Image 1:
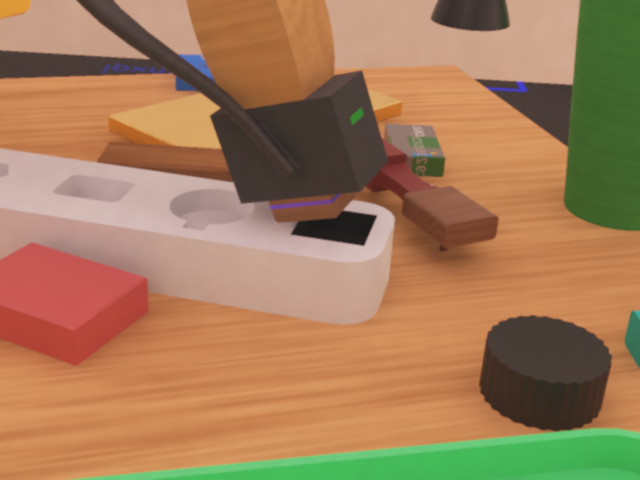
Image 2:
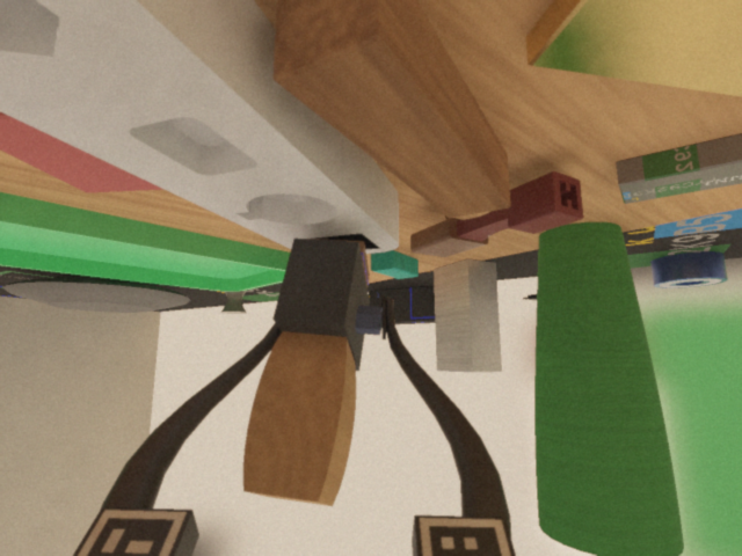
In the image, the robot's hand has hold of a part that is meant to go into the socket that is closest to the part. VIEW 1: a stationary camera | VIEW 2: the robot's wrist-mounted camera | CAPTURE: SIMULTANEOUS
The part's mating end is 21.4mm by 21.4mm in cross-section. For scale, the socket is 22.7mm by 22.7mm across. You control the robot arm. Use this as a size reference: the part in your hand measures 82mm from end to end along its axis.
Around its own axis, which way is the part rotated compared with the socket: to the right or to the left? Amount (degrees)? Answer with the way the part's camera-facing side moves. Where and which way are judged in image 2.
right, 13°
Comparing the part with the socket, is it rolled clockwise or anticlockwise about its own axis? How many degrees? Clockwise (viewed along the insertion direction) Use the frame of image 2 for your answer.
clockwise, 13°
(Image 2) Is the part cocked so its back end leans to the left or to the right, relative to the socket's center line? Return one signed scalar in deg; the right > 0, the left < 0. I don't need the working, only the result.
-9
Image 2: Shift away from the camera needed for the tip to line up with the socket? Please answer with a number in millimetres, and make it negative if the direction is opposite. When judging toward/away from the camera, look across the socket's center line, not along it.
4
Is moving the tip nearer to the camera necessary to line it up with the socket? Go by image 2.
no
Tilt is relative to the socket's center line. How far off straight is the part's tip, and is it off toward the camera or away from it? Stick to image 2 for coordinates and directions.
19°, away from the camera
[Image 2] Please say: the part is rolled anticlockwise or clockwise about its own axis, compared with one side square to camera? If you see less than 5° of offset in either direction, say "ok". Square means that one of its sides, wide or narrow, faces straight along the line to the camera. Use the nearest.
anticlockwise
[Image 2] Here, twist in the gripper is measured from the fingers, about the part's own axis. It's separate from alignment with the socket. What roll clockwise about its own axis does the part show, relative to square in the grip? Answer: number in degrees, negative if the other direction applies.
-5
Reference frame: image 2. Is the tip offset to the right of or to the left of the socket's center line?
left
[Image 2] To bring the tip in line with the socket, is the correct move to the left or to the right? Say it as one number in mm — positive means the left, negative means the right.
-2
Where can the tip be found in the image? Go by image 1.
(321, 205)
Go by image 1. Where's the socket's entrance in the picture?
(335, 224)
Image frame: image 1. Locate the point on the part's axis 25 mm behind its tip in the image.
(297, 130)
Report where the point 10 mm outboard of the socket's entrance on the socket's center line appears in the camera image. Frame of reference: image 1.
(337, 195)
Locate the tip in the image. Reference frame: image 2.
(339, 255)
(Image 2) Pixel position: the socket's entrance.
(344, 243)
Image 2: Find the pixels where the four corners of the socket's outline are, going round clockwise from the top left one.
(303, 238), (361, 233), (381, 248), (329, 253)
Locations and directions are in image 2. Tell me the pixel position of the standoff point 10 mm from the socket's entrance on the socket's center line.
(343, 269)
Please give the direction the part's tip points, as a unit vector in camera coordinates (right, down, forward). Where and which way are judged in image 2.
[0.13, -0.86, 0.49]
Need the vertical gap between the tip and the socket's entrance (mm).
6 mm
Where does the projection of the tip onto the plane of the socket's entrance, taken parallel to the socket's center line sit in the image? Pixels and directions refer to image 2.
(339, 240)
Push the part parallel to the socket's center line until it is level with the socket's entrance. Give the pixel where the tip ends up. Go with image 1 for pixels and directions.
(320, 222)
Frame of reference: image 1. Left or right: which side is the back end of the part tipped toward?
Left
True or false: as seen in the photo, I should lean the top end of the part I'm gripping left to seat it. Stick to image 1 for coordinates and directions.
False
